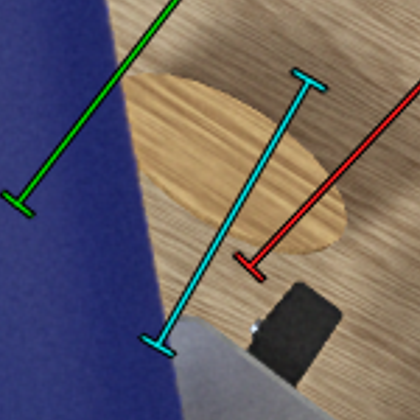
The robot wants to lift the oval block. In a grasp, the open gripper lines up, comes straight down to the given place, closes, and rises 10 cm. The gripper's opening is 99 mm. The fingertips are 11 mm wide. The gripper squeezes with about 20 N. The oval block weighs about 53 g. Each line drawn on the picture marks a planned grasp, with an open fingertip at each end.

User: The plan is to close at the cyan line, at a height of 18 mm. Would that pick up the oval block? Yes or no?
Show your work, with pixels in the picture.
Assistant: Open fingertips: (157, 345) and (309, 80)
Way in: clear.
The fingers overlap it by 18 mm from their tips.
Width at the pads: 35 mm
Once gripped, the pads press on it about 5° from head-on.
Weight: about 53 g
Center of mass: (226, 166), 10 mm horizontally from the middle of where it's gripped
The pads can hold that.
Answer: Yes
